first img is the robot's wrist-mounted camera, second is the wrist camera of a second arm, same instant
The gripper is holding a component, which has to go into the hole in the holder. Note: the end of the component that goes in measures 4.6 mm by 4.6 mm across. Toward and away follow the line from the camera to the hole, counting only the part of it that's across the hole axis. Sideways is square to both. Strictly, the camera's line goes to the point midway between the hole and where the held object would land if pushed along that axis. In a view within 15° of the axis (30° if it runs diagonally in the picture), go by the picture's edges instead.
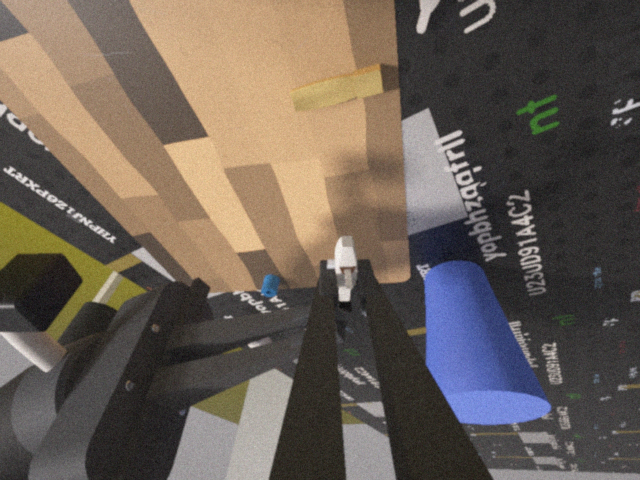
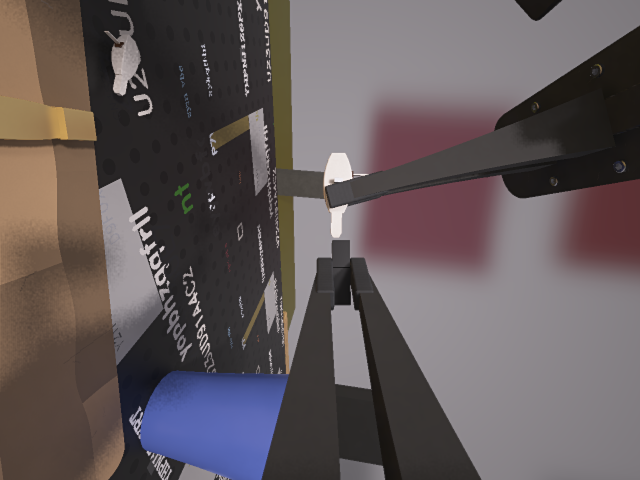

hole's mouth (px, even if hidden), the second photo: (340, 241)
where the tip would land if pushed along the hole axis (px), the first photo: (343, 301)
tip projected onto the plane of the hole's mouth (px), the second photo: (335, 241)
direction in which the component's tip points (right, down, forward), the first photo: [0.02, 0.73, 0.68]
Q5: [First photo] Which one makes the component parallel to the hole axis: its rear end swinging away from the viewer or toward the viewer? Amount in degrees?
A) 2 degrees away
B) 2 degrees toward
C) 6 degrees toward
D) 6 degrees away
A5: D
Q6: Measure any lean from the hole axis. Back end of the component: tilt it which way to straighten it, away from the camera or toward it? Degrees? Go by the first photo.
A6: Away from the camera, 6°
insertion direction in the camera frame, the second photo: [0.00, 0.98, -0.19]
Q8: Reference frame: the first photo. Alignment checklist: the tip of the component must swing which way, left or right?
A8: left
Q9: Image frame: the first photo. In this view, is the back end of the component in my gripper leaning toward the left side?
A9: Yes
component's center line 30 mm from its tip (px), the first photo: (346, 254)
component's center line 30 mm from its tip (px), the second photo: (337, 170)
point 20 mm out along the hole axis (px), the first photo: (355, 276)
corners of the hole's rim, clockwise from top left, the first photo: (338, 300), (348, 301), (349, 309), (339, 308)
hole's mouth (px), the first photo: (343, 304)
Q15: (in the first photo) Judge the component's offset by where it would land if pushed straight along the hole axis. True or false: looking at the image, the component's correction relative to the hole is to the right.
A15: True
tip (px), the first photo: (344, 298)
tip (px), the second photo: (335, 237)
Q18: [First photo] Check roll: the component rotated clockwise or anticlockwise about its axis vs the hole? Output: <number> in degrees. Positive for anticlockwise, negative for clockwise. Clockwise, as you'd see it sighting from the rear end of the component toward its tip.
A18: 0
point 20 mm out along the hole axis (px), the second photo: (339, 199)
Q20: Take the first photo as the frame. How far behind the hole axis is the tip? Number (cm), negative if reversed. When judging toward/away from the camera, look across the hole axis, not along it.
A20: 0.19
